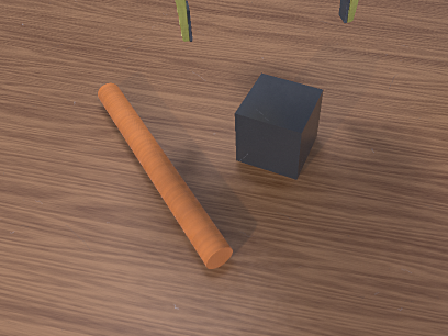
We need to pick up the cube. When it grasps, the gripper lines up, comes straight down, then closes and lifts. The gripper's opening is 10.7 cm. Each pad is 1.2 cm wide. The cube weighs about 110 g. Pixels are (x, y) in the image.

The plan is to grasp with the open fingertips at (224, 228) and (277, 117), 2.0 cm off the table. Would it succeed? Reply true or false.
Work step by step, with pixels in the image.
Way in: a finger hits the cube at (272, 87).
Answer: false
